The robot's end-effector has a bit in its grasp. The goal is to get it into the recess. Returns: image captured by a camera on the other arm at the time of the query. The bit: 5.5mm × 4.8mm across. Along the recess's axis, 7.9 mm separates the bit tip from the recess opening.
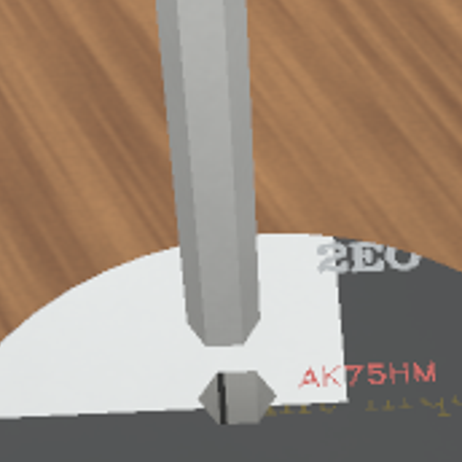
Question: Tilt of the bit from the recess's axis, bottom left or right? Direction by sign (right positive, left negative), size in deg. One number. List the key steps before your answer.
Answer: Bottom at x=223, y=324
20 mm back along its center line: x=210, y=129
If it were straight, that would be at x=209, y=114
The difference has a component of 0.0 px left
At about 15.11 px/mm, that's 0.0 / 15.11 = 0.0 mm
Its top leans asin(0.0 / 20) = 0° that way
Final answer: 0
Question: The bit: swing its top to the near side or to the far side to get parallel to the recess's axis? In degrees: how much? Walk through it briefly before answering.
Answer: Bottom at x=223, y=324
20 mm back along its center line: x=210, y=129
If it were straight, that would be at x=209, y=114
The difference has a component of 14.1 px to the near side
At about 10.07 px/mm, that's 14.1 / 10.07 = 1.4 mm
Its top leans asin(1.4 / 20) = 4° that way, so its bottom points to the far side
Final answer: Far side, 4°
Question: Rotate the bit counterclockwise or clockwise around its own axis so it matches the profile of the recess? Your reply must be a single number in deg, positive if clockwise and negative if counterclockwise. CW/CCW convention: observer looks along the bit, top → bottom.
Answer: 0
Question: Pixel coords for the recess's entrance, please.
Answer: x=237, y=397
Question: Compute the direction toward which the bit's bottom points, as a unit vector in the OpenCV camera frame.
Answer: [0.01, 0.52, 0.85]
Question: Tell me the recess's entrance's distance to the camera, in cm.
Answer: 14.4 cm
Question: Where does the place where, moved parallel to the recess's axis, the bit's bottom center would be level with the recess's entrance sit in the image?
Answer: x=228, y=394
